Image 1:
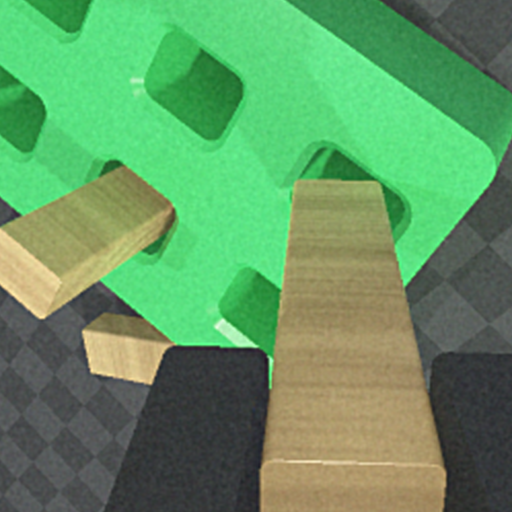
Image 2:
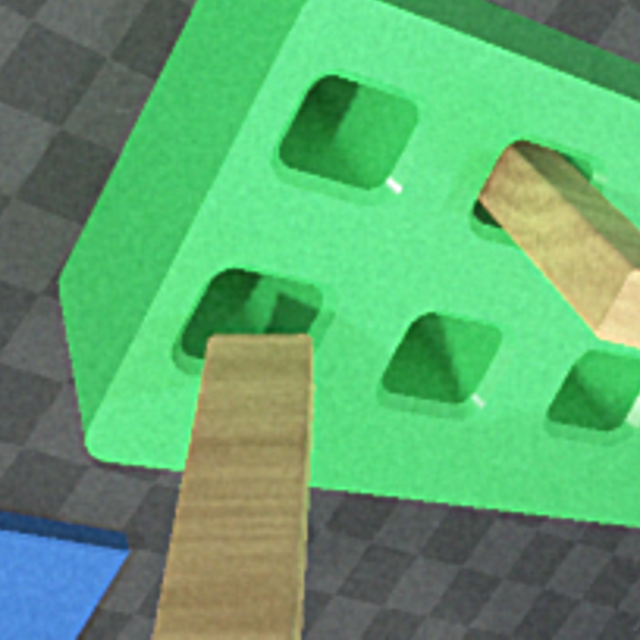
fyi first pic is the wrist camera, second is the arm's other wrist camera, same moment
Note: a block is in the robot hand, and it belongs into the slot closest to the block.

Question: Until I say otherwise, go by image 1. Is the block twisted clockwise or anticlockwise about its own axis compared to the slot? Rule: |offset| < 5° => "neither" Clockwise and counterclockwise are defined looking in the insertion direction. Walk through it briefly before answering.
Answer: Across its tip, its midline runs from (293, 208) to (380, 210)
Matched to the slot, that would run from (299, 188) to (373, 230)
So it's rolled about 30° anticlockwise
So: Anticlockwise

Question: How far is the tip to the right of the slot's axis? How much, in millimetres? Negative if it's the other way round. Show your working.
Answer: Tip at (336, 209), slot at (342, 206)
Gap along the axis ≈ 5.3 mm
Pushed straight in, it lands at (347, 198)
Its miss has a component of 5.3 px to the right
Scale that way ≈ 5.51 px/mm
Offset = 5.3 / 5.51 = 1.0 mm
So: 1.0

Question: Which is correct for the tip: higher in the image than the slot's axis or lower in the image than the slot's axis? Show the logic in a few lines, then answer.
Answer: Tip at (336, 209), slot at (342, 206)
Gap along the axis ≈ 5.3 mm
Pushed straight in, it lands at (347, 198)
Its miss has a component of 9.4 px toward the top of the picture
Scale that way ≈ 5.34 px/mm
Offset = 9.4 / 5.34 = 1.8 mm
So: Higher

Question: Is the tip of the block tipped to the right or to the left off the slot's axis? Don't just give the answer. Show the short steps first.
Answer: Tip at (336, 209)
50 mm back along its center line: (346, 415)
If it were straight, that would be at (163, 393)
The difference has a component of 174.0 px to the right
At about 9.46 px/mm, that's 174.0 / 9.46 = 18.4 mm
Its back end leans asin(18.4 / 50) = 22° that way, so its tip points to the left
So: Left
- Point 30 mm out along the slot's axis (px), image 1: (265, 288)
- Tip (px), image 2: (261, 365)
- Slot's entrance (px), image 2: (257, 328)
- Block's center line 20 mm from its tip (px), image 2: (247, 490)
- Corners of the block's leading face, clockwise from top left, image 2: (207, 335), (312, 334), (314, 393), (212, 395)
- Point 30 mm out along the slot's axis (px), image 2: (328, 494)
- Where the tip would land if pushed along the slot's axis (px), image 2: (251, 340)
